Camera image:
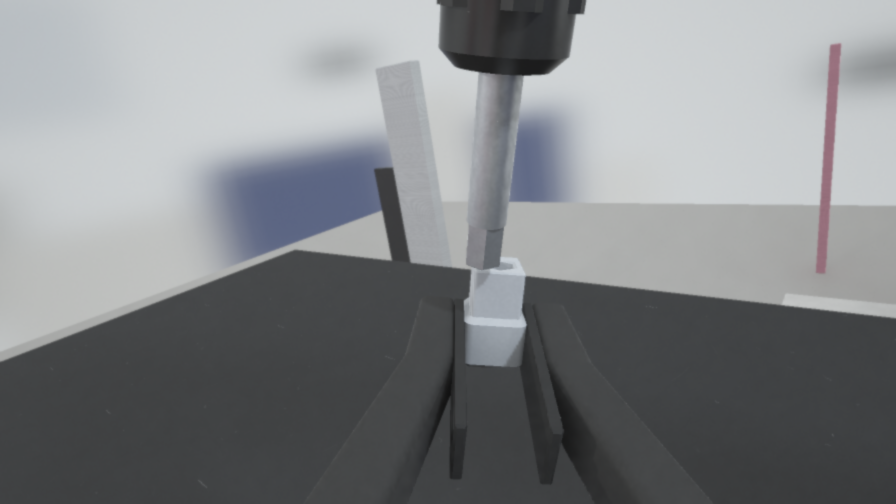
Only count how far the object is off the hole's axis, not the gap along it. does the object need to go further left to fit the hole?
no

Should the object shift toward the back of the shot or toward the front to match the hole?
Toward the back

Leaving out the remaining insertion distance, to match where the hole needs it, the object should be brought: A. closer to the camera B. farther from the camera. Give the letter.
B

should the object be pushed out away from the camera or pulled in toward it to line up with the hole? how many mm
pushed out away from the camera, 8.0 mm

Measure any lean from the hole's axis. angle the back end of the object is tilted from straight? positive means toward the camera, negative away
+10°

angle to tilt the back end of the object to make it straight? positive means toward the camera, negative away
-10°

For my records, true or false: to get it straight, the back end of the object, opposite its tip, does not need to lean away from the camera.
False
